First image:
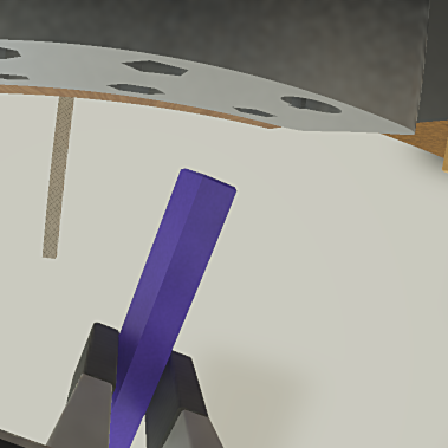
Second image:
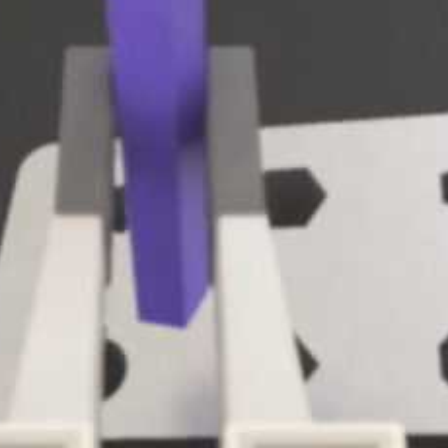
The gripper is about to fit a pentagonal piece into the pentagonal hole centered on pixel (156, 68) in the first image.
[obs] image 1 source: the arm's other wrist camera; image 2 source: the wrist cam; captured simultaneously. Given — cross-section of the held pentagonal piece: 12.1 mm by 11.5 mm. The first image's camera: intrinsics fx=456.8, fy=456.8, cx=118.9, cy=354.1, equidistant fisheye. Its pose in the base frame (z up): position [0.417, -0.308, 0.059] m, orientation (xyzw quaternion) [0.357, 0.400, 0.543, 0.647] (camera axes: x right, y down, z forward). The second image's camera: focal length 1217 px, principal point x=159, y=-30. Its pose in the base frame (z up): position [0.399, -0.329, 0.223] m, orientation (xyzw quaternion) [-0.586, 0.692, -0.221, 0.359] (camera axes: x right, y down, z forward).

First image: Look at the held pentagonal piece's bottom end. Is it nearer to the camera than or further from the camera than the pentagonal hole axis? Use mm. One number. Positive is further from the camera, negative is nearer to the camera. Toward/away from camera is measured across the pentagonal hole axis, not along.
3.6
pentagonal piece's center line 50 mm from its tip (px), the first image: x=127, y=391
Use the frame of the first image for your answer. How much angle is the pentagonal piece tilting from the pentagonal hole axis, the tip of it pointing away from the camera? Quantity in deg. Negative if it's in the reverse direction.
3.1
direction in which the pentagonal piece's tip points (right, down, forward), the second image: [0.04, 0.72, 0.69]
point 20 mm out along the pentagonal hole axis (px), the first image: x=141, y=167
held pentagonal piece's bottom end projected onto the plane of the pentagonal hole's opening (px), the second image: x=195, y=363
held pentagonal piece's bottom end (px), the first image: x=211, y=178
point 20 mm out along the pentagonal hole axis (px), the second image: x=256, y=298
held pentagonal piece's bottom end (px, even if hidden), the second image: x=168, y=298
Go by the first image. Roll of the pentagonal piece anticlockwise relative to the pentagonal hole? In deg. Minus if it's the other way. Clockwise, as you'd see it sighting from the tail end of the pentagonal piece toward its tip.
12.3
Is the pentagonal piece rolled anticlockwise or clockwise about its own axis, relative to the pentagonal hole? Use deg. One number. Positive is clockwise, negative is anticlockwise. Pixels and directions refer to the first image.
-12.3
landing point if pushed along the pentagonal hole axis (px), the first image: x=227, y=82
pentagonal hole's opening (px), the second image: x=279, y=365
